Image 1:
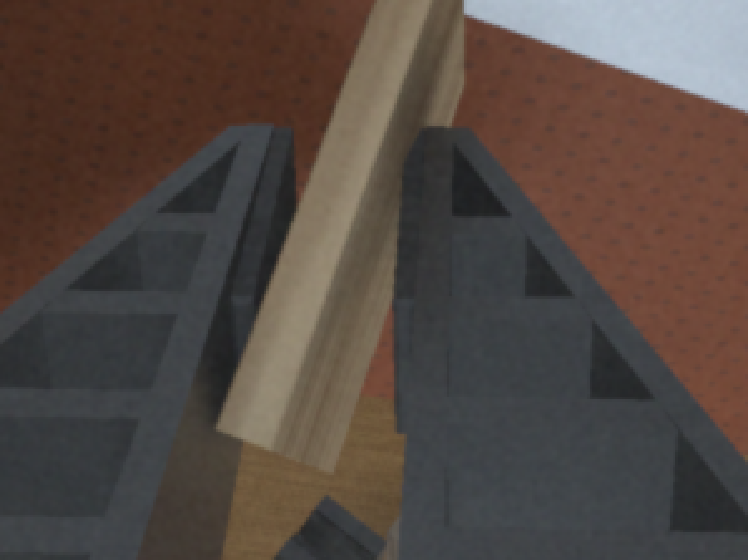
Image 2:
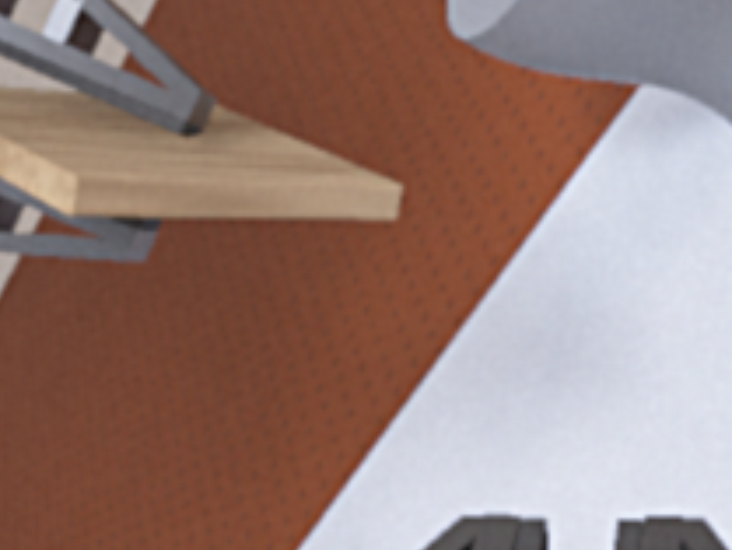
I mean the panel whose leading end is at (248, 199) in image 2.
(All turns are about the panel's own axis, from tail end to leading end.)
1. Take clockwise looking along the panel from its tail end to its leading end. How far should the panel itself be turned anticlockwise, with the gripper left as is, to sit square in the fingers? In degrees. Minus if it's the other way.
17.8
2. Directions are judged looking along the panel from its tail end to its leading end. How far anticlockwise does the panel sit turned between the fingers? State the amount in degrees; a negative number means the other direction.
-17.8
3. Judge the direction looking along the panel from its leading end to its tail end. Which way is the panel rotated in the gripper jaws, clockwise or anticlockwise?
anticlockwise
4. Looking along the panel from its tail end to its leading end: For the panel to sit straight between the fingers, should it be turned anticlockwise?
yes
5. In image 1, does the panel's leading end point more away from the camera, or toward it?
away
